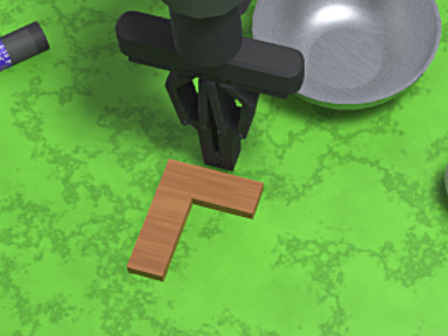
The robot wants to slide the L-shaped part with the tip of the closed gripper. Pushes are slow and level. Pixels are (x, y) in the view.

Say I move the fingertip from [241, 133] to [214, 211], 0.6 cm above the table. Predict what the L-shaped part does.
It slides, and turns clockwise by about 15° (seen from above).
